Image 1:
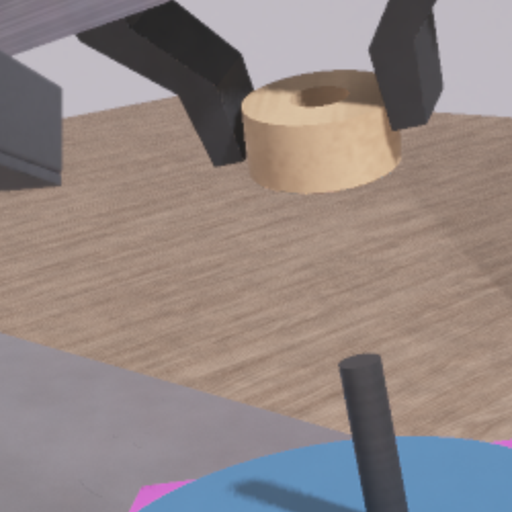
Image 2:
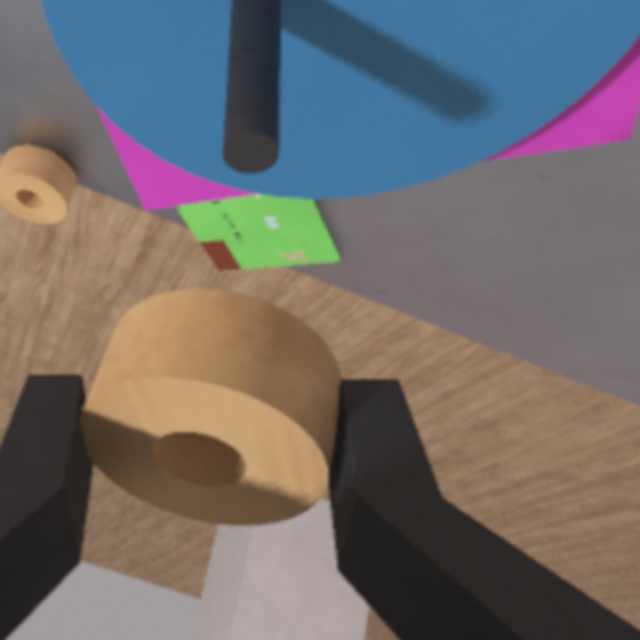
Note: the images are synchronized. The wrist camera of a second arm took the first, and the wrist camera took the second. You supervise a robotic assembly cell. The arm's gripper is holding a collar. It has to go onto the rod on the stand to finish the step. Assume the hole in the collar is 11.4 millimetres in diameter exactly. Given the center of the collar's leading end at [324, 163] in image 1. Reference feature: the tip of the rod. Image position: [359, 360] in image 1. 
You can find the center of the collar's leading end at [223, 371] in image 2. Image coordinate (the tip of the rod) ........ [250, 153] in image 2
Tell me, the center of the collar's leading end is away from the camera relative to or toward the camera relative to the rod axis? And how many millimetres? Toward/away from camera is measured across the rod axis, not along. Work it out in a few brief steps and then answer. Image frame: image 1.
Image 1: leading end at [324, 163], rod at [359, 360]
Image 2: leading end at [223, 371], rod at [250, 153]
Let g be the gap along the axis, d the offset away from image 1's camera, and s the offset to the right in image 1
s ≈ 0.2 mm
In image 1 it looks 40.0 mm out along the axis: 0.95 g + 0.31 d = 40.0
In image 2 it looks 27.0 mm out along the axis: 0.71 g + 0.66 d + 0.23 s = 27.0
Solving: g = 44.3 mm, d = -6.9 mm
=> 6.9 mm toward

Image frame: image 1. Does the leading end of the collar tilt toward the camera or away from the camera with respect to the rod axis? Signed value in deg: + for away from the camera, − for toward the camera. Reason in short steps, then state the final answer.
If it were straight, the collar would be seen about 81° from end-on
It's seen about 68° from end-on
Its rear end leans 81 - 68 = 13° toward the camera, so its leading end points away from the camera
=> 13

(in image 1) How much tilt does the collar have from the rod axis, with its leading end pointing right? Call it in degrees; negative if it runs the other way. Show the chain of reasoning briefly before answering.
Leading end at [324, 163]
10 mm back along its center line: [320, 115]
If it were straight, that would be at [315, 113]
The difference has a component of 4.9 px right
At about 5.22 px/mm, that's 4.9 / 5.22 = 0.9 mm
Its rear end leans asin(0.9 / 10) = 5° that way, so its leading end points left
=> -5
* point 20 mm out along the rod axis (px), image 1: [343, 271]
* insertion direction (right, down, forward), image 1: [0.24, 0.92, 0.31]
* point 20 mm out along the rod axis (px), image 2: [247, 252]
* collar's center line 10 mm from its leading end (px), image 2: [206, 434]
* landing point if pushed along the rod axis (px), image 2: [235, 123]
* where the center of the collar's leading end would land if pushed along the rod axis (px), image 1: [362, 370]
